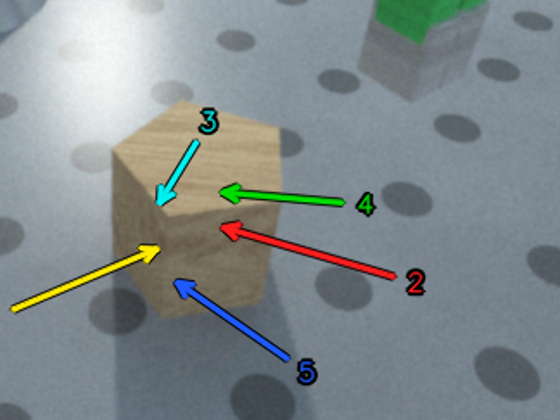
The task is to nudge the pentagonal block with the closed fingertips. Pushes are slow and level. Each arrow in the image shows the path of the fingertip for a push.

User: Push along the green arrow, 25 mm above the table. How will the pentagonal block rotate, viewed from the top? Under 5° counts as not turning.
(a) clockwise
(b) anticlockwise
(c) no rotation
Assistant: c
